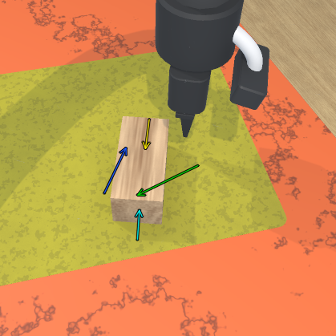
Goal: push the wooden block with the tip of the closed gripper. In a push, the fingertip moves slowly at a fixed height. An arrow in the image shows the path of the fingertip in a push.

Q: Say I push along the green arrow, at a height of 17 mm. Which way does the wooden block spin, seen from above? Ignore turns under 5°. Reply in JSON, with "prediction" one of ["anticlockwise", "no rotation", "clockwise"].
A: {"prediction": "clockwise"}

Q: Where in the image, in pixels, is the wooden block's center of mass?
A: [141, 168]

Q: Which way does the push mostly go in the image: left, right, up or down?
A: left
